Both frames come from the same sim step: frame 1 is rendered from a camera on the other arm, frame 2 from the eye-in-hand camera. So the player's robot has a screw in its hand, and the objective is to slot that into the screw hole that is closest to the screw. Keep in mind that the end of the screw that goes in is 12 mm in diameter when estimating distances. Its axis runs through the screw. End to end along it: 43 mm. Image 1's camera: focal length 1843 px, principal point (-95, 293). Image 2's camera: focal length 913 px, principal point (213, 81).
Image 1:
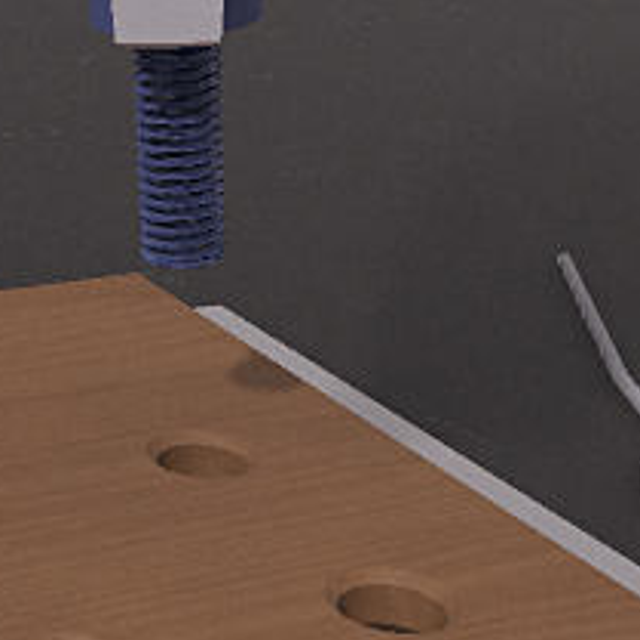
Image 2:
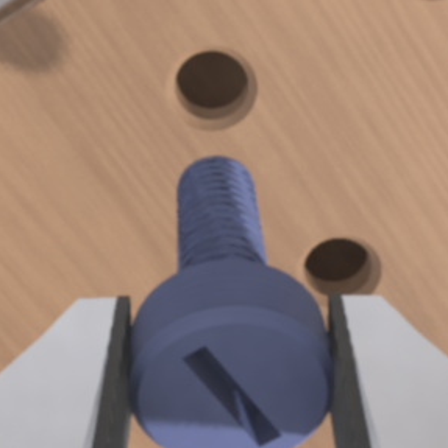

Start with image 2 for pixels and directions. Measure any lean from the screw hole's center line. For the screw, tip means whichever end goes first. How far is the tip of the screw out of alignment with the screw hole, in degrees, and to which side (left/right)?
2.4 degrees, left
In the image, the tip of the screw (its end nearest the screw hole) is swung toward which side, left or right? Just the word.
left
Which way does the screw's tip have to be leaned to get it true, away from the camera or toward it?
Away
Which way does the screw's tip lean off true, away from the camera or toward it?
Toward
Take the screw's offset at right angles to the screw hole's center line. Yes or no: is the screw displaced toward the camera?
No
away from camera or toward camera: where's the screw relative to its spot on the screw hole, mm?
away from camera, 4.9 mm
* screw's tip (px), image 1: (182, 255)
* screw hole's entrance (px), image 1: (203, 453)
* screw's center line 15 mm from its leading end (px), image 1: (179, 151)
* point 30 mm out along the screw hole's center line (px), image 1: (218, 255)
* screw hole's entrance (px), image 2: (211, 88)
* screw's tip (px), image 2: (215, 187)
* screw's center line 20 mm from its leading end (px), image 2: (222, 268)
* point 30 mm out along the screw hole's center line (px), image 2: (211, 159)
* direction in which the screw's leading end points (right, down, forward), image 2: [-0.04, -0.42, 0.90]
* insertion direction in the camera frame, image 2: [0.00, -0.34, 0.94]
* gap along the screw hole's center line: 29.8 mm
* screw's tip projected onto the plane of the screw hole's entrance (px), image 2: (215, 113)
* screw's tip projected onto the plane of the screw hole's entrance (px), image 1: (169, 452)
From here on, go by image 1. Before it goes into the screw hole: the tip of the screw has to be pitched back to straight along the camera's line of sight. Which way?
Toward the lens
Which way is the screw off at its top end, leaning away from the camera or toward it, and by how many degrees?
Toward the camera, 2.4°
